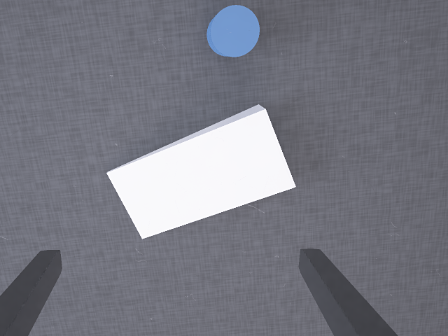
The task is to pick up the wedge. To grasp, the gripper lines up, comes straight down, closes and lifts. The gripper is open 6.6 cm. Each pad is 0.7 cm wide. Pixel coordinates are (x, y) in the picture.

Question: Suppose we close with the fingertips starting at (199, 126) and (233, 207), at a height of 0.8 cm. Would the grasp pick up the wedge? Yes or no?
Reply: Yes
